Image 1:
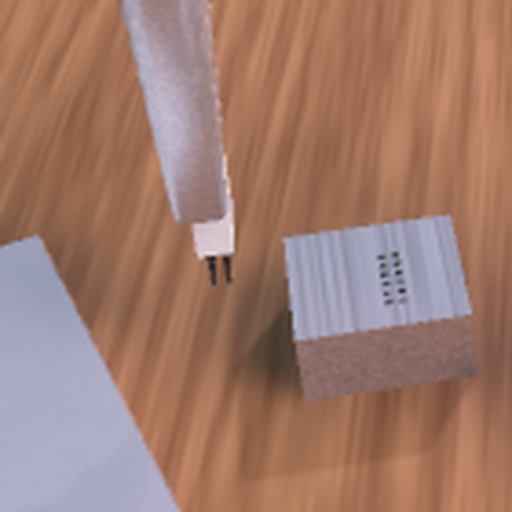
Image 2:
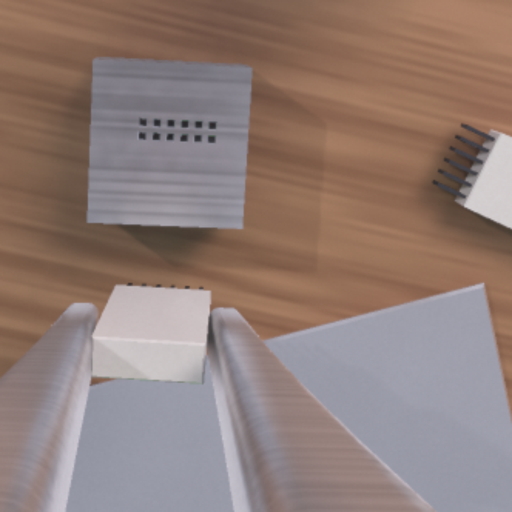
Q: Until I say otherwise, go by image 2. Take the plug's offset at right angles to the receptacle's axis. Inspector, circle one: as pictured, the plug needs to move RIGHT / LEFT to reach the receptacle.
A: Right
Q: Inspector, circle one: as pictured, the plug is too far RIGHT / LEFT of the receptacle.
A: Left
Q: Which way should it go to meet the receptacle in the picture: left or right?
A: Right
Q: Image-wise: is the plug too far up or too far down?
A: Too far down
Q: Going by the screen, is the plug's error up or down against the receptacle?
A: The error is down on the screen.
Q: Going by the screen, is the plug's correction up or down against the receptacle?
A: The correction is up on the screen.
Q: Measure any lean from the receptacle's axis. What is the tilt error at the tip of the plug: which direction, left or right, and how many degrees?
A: Right, 5°
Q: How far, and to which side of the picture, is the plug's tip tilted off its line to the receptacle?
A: 5° to the right
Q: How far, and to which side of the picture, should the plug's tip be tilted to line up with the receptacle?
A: 5° to the left
